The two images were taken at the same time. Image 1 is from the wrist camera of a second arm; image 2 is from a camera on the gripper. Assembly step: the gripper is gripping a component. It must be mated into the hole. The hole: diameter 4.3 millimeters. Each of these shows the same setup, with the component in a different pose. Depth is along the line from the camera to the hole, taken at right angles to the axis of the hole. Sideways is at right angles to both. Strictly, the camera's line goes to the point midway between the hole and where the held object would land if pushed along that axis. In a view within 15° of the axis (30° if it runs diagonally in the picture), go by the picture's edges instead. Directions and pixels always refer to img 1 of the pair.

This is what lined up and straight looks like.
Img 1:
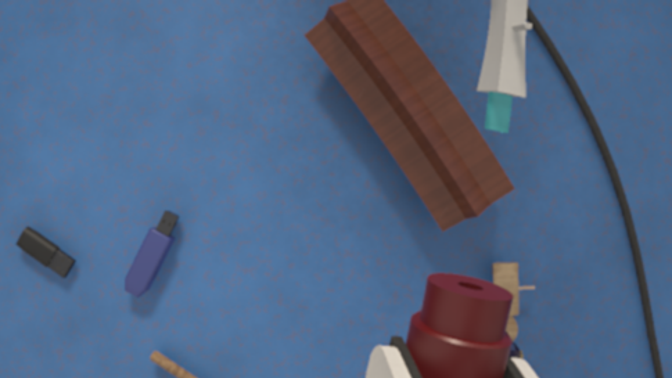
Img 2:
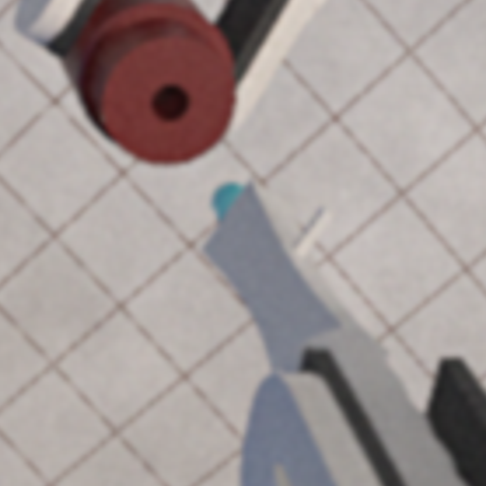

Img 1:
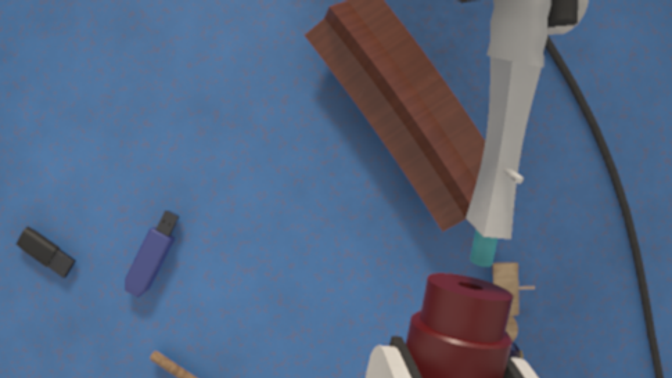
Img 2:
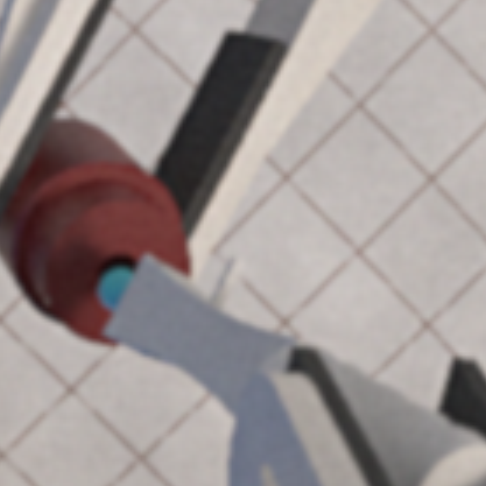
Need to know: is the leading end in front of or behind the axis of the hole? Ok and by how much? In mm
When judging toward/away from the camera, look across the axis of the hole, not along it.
Behind, 1 mm

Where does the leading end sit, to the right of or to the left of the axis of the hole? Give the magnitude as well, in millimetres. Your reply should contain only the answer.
Right, 1 mm
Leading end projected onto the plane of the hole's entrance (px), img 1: (476, 286)
